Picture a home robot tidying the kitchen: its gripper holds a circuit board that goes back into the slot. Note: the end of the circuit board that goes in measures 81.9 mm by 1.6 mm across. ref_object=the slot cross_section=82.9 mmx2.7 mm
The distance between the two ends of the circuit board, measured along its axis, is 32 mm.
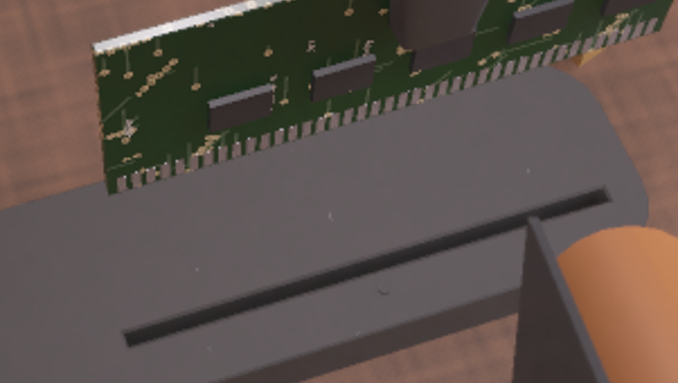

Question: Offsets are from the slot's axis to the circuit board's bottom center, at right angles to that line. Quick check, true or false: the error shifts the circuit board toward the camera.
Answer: False
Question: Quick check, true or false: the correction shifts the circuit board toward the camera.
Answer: True
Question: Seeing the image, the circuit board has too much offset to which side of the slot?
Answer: The left
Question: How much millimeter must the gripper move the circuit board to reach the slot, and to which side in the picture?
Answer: 2.3 mm to the right
